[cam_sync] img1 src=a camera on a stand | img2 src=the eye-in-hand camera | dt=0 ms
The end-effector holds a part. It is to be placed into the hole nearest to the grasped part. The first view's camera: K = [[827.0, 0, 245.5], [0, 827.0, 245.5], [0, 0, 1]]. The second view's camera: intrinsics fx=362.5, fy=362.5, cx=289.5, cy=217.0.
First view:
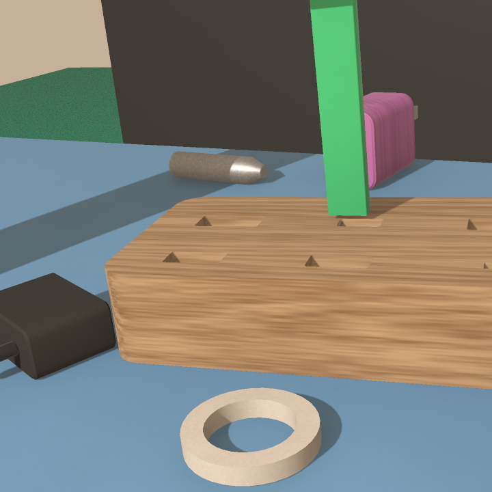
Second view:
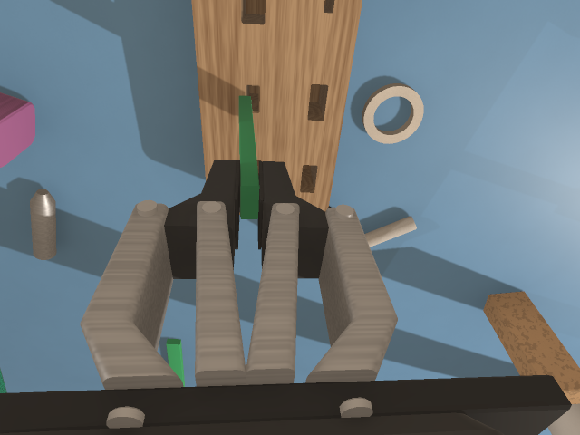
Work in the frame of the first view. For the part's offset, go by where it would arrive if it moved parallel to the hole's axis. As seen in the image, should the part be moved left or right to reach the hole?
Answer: Right

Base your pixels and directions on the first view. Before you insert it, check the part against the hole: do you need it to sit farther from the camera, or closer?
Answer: Closer

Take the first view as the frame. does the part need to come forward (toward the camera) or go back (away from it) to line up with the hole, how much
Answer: forward, 4.2 mm

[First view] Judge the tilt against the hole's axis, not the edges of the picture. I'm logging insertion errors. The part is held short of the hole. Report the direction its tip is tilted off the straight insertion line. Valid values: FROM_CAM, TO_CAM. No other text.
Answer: FROM_CAM

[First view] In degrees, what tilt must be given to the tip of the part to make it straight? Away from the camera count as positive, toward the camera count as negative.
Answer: -5°
